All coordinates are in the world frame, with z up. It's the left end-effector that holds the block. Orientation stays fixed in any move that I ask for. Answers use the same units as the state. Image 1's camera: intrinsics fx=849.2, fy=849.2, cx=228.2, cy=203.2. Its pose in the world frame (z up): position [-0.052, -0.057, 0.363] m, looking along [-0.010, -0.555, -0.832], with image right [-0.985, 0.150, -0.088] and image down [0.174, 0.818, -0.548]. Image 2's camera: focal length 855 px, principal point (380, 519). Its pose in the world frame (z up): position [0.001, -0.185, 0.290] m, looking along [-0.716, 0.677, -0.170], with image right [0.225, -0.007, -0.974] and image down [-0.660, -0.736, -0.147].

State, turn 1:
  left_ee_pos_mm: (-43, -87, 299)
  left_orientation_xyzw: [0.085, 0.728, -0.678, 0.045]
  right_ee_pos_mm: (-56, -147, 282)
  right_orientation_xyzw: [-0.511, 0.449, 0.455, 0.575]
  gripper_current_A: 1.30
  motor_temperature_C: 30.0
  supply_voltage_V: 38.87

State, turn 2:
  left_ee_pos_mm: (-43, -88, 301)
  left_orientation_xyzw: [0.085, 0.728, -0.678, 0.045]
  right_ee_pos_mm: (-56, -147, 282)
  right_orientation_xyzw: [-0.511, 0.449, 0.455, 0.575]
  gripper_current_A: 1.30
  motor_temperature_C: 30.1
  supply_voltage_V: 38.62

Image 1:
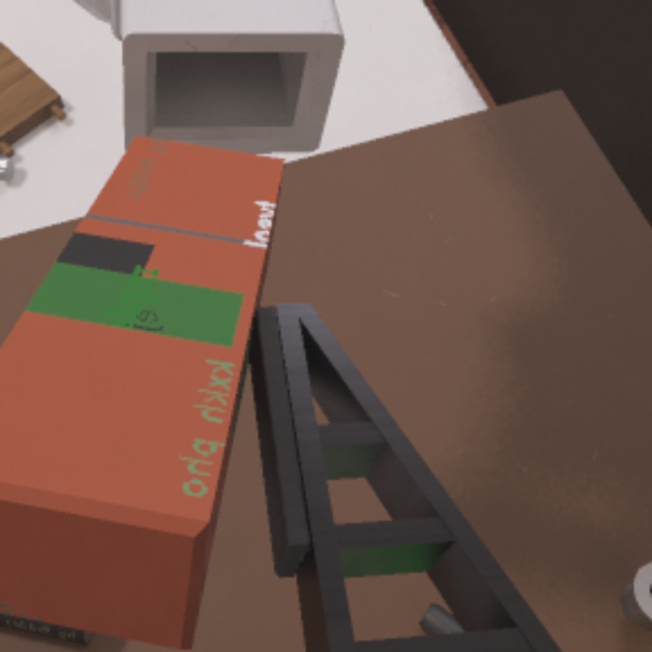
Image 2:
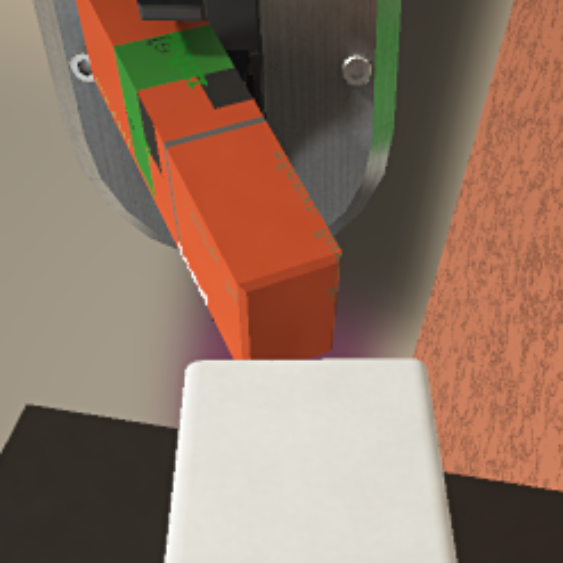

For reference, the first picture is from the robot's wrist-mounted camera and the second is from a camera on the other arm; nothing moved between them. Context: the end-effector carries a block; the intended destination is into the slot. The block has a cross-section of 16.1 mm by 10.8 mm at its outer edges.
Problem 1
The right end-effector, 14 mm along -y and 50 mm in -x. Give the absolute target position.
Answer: (-106, -161, 282)
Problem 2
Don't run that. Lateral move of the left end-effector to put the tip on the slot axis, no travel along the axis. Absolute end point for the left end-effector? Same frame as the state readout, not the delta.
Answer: (-47, -88, 299)
